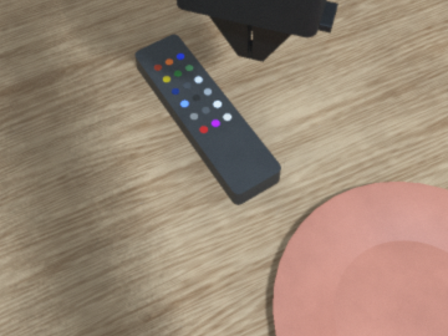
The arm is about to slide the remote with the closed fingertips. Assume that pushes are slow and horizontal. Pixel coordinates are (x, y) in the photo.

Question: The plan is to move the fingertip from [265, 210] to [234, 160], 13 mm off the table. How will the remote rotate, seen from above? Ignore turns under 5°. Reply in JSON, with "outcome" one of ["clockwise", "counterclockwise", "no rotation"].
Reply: {"outcome": "no rotation"}
